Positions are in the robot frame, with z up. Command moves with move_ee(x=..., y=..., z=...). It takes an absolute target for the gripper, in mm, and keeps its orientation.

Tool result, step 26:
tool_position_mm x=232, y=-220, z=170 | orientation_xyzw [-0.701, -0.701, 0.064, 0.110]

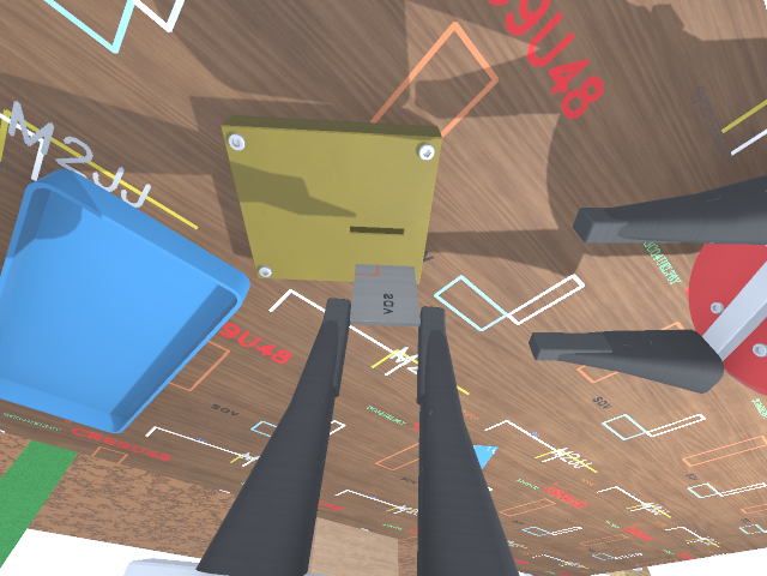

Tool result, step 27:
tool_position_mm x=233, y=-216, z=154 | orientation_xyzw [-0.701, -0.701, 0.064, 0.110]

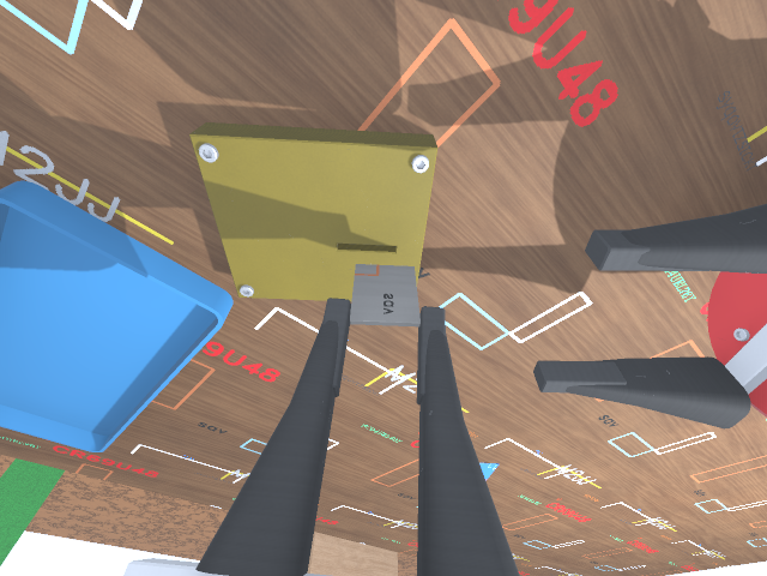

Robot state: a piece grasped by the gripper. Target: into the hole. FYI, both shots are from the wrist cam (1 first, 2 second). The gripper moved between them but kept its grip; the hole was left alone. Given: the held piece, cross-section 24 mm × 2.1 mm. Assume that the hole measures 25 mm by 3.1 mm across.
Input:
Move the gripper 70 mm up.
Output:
move_ee(x=233, y=-216, z=224)
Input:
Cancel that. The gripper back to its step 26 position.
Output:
move_ee(x=232, y=-220, z=170)
